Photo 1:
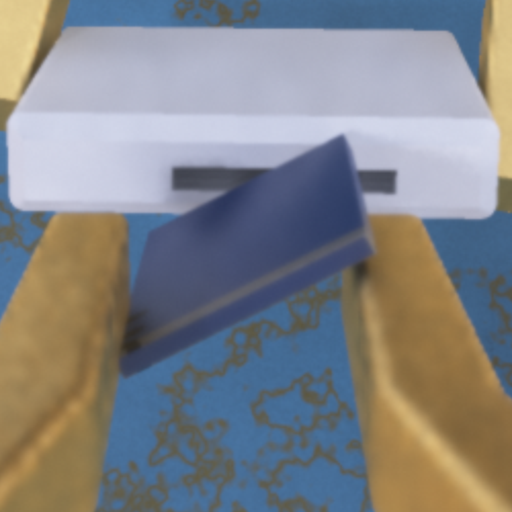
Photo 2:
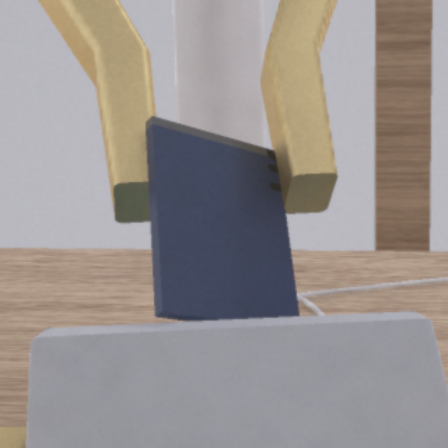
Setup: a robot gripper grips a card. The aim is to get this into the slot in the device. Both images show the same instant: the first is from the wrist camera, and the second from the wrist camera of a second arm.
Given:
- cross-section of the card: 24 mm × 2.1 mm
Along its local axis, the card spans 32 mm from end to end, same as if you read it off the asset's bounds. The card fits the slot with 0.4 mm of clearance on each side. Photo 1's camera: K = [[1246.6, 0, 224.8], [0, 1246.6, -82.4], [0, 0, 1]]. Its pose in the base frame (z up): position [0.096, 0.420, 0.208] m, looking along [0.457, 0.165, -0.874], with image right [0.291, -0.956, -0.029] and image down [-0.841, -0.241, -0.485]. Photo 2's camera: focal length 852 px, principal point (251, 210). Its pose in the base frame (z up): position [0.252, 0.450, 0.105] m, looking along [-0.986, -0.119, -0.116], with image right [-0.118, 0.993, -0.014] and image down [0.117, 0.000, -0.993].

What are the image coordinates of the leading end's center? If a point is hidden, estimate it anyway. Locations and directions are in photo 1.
(249, 190)
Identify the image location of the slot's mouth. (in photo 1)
(284, 180)
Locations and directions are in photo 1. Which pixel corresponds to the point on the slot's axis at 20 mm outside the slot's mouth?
(284, 264)
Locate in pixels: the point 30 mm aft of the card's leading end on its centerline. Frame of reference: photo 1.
(244, 298)
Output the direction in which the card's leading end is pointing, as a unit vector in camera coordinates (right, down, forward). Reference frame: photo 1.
[0.04, -0.09, 1.00]
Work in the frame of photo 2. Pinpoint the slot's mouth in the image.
(207, 334)
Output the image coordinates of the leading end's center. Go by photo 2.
(231, 325)
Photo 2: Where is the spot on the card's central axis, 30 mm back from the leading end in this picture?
(215, 147)
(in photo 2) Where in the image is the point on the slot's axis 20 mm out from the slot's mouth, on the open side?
(197, 215)
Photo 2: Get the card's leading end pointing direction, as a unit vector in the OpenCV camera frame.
[0.10, 0.89, -0.45]
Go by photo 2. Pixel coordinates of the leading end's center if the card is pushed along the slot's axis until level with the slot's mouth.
(232, 334)
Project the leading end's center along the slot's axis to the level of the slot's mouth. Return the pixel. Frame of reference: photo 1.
(250, 185)
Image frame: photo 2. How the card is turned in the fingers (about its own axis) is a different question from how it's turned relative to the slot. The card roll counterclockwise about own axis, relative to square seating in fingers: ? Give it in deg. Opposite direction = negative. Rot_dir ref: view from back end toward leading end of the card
28
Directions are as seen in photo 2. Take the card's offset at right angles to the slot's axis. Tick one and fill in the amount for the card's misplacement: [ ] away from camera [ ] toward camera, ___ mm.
Away from camera, 1 mm
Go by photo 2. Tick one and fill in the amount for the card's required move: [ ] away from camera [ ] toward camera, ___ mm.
Toward camera, 1 mm
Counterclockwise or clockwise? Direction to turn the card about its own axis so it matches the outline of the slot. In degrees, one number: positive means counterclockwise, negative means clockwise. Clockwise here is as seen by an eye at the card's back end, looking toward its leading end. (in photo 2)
-28
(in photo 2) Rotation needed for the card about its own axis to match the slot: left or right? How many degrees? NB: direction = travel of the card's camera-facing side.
Left, 28°
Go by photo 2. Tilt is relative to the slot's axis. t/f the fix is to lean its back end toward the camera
false
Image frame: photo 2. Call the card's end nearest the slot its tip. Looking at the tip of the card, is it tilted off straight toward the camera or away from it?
Away
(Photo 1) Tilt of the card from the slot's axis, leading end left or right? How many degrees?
0°
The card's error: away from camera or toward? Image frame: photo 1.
Away from the camera.
